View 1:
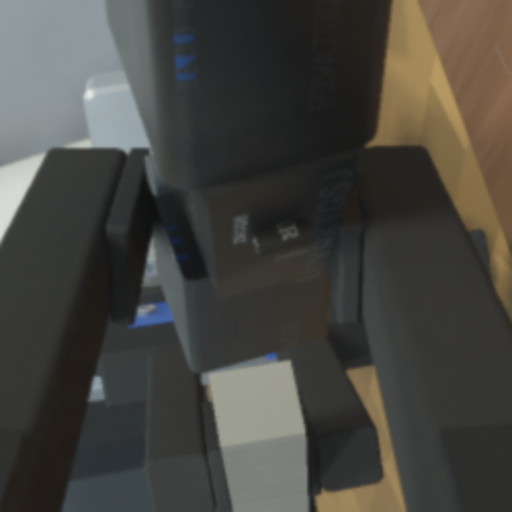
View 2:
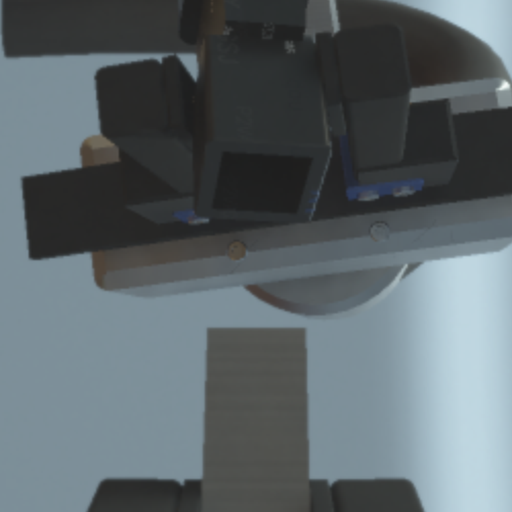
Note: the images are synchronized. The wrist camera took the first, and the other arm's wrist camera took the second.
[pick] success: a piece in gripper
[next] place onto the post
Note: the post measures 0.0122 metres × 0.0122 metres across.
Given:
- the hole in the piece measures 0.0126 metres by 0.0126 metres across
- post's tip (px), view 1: (256, 403)
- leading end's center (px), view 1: (239, 301)
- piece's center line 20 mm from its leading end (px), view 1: (238, 206)
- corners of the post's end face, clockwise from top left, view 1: (208, 374), (290, 360), (305, 432), (220, 446)
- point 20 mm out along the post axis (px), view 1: (248, 337)
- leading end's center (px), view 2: (261, 183)
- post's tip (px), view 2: (256, 353)
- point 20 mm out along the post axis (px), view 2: (257, 230)
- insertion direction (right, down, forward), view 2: [0.00, 0.82, -0.58]
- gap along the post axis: 27.5 mm
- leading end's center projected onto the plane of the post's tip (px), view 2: (260, 348)
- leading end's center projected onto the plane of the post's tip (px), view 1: (251, 397)

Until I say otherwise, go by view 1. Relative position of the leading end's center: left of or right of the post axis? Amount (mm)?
0.5 mm left

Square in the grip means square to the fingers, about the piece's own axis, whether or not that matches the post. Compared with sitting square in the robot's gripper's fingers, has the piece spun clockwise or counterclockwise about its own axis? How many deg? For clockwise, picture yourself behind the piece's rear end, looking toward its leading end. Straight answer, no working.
18° counterclockwise

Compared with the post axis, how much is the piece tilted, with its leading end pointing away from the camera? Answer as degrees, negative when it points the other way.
-1

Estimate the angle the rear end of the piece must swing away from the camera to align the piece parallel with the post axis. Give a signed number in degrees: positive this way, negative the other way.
-1

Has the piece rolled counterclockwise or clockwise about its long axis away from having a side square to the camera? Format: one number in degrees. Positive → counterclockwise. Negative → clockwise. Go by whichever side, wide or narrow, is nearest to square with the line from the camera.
17

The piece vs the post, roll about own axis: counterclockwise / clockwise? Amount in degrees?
9° counterclockwise

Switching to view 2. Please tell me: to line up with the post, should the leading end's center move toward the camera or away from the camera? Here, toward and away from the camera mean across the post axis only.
away

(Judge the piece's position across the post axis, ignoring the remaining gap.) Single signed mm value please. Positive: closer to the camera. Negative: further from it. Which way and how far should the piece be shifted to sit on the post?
-1.1
